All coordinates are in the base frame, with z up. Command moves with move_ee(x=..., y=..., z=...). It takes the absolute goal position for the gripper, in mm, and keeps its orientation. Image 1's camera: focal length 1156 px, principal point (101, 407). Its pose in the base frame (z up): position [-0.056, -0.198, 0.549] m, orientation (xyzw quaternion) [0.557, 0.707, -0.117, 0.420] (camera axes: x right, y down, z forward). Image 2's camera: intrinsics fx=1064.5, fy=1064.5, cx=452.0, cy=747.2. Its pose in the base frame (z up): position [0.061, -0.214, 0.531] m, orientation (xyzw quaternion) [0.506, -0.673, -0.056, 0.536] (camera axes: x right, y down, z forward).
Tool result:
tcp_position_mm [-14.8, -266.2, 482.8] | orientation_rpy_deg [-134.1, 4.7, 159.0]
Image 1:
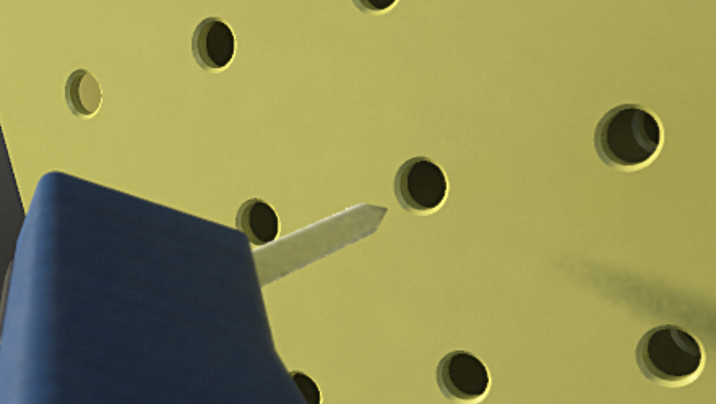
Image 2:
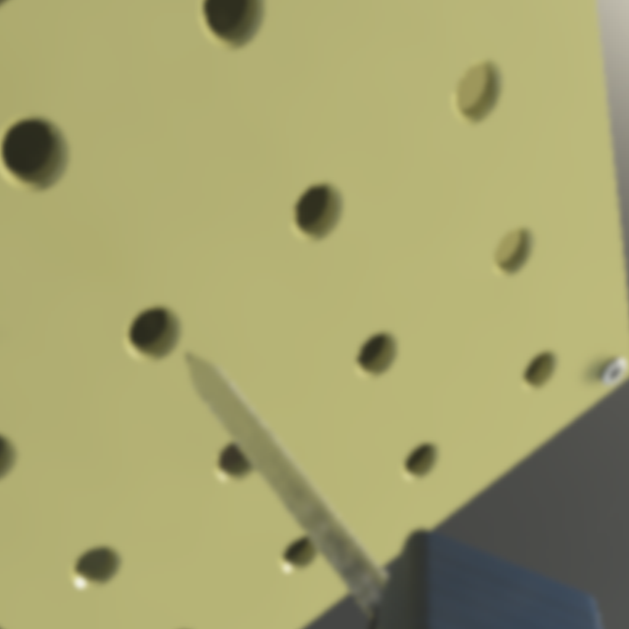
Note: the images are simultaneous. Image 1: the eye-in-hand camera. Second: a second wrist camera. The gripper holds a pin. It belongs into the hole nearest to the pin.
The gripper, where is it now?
[-14.8, -266.2, 482.8]

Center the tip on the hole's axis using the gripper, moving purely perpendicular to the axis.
move_ee(x=-16.7, y=-265.5, z=482.6)

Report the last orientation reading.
[-134.1, 4.7, 159.0]
